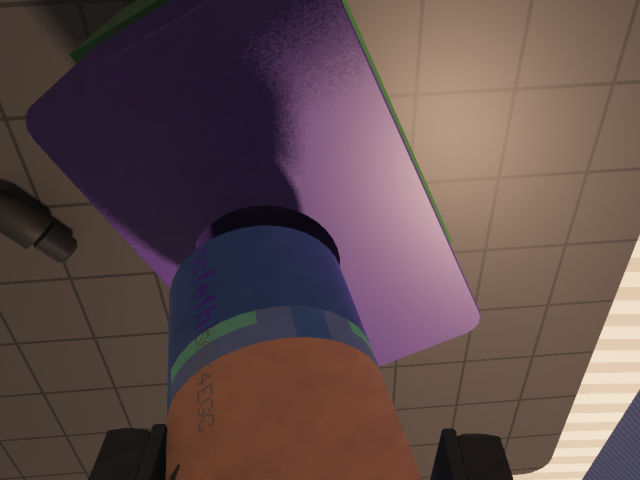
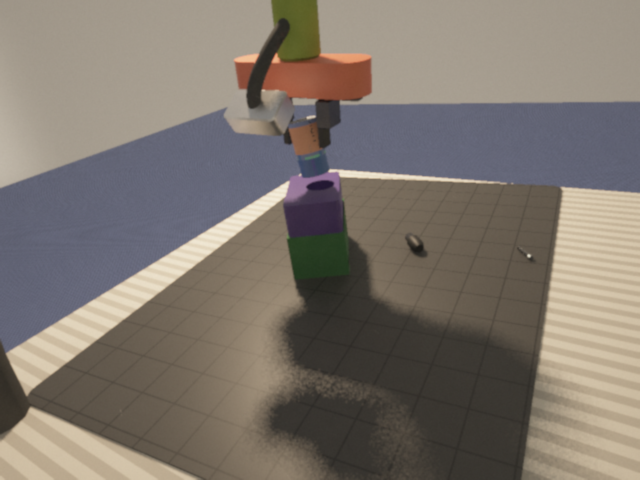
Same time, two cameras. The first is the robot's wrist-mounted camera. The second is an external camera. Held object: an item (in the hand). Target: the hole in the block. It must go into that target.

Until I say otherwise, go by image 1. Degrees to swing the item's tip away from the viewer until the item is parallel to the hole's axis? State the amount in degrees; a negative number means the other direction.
+1
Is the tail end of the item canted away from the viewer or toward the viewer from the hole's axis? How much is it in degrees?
1 degree away
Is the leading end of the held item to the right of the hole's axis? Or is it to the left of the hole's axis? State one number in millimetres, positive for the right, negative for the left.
-1.4
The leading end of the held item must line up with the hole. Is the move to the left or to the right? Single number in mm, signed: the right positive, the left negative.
+1.4
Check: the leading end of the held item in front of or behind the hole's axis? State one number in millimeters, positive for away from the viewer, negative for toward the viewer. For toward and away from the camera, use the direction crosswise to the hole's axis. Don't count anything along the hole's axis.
-6.9
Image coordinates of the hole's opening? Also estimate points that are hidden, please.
[266, 268]
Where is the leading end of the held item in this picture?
[258, 295]
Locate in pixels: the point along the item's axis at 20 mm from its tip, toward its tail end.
[273, 378]
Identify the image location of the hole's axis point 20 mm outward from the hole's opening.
[264, 332]
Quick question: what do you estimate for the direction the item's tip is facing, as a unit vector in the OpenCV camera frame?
[-0.21, -0.59, 0.78]
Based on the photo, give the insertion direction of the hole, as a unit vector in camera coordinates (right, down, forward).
[-0.07, -0.58, 0.82]
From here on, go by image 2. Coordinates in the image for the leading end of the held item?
[315, 173]
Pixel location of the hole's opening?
[320, 185]
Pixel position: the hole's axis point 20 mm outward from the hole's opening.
[318, 168]
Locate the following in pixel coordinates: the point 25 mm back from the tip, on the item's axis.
[310, 152]
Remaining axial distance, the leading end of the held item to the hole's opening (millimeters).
16.9 mm
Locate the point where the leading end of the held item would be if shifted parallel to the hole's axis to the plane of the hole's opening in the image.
[317, 187]
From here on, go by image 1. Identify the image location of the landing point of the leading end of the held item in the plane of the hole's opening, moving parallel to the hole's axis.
[261, 243]
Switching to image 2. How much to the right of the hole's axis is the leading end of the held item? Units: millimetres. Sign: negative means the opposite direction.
-3.0
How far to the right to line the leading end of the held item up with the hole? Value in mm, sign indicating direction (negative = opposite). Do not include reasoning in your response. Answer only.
+3.0
